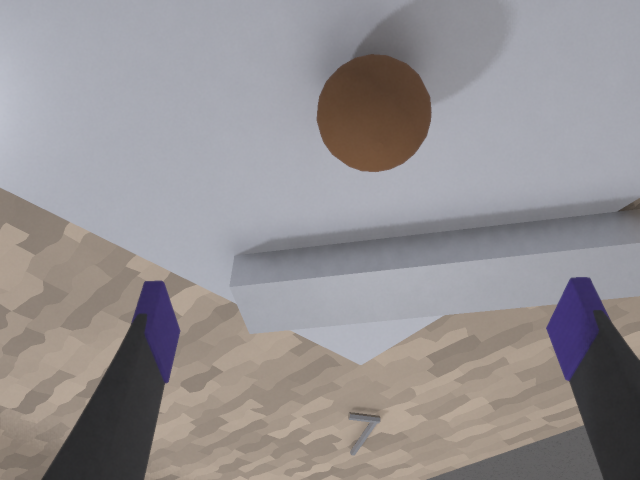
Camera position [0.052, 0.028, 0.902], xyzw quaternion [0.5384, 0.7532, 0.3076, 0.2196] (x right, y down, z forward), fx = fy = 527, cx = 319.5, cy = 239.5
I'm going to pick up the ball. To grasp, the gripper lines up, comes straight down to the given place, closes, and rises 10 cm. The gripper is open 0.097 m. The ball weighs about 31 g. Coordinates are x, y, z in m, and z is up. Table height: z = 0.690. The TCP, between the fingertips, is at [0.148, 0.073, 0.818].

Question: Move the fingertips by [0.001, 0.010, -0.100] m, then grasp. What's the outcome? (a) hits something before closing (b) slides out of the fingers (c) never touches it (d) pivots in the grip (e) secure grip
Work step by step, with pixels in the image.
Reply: Open fingertips: [249, 113] and [495, 110]
Their height above the table: 0.028 m
Way in: clear.
The fingers overlap it by 0.019 m from their tips.
Width at the pads: 0.044 m
Once gripped, the pads press on it about 10° from head-on.
Weight: about 31 g
Center of mass: [373, 114], 0.004 m horizontally from the middle of where it's gripped
The pads can hold that.
Answer: e

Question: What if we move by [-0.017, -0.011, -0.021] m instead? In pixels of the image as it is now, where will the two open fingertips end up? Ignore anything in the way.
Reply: [155, 193] and [533, 190]

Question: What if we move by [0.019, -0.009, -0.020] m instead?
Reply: [148, 286] and [470, 283]

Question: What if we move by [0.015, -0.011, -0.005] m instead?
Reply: [128, 314] and [482, 311]

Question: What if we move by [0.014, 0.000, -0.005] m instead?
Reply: [169, 324] and [519, 321]

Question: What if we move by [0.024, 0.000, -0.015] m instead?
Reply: [172, 313] and [492, 310]

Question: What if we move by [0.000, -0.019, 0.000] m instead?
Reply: [95, 290] and [491, 287]
